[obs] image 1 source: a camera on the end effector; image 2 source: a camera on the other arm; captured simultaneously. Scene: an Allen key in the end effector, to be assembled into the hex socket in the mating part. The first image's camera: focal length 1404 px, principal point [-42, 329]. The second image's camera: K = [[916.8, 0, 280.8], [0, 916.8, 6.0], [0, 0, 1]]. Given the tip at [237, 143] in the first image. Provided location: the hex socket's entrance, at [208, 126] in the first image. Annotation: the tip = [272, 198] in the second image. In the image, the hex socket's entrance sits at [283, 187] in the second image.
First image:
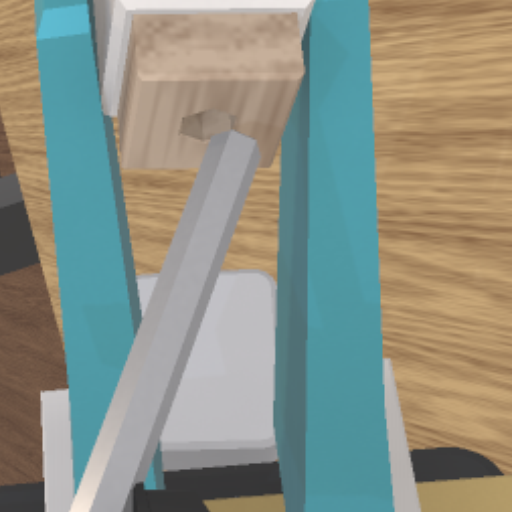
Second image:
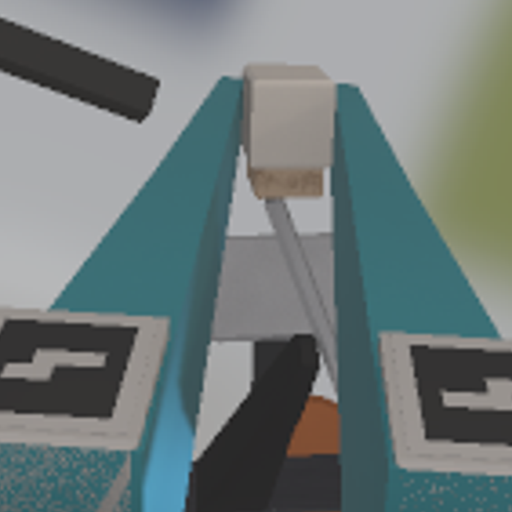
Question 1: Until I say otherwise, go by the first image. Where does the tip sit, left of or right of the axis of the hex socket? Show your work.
Tip at [237, 143], hex socket at [208, 126]
Gap along the axis ≈ 2.7 mm
Pushed straight in, it lands at [234, 115]
Its miss has a component of 27.0 px right
Scale that way ≈ 12.17 px/mm
Offset = 27.0 / 12.17 = 2.2 mm
Final answer: Right
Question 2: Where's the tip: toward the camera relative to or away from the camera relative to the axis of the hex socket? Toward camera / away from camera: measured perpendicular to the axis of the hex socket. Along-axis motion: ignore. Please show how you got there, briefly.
The first image: tip at [237, 143], hex socket at [208, 126]
The second image: tip at [272, 198], hex socket at [283, 187]
Let g be the gap along the axis, d the offset away from the first image's camera, and s the offset to the right in the first image
s ≈ 2.2 mm
In the first image it looks 1.7 mm out along the axis: 0.84 g + 0.54 d - 0.01 s = 1.7
In the second image it looks 2.2 mm out along the axis: 0.95 g + 0.31 d - 0.01 s = 2.2
Solving: g = 2.6 mm, d = -0.9 mm
Final answer: Toward
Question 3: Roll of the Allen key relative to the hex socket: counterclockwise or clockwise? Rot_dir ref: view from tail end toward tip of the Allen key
Counterclockwise
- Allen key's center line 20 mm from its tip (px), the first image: [161, 350]
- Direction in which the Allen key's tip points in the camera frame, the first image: [0.37, -0.85, 0.39]
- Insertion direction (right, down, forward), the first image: [0.00, -0.90, 0.43]
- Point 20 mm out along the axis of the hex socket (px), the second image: [280, 281]
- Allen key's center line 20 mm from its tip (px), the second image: [305, 283]
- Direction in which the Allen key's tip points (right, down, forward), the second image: [-0.34, -0.93, -0.16]
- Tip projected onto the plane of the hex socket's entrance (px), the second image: [273, 185]
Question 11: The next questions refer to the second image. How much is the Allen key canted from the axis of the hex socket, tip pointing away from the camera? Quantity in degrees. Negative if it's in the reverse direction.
-3
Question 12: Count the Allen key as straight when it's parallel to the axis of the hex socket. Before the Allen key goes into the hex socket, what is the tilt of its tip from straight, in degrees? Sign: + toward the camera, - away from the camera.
+3°
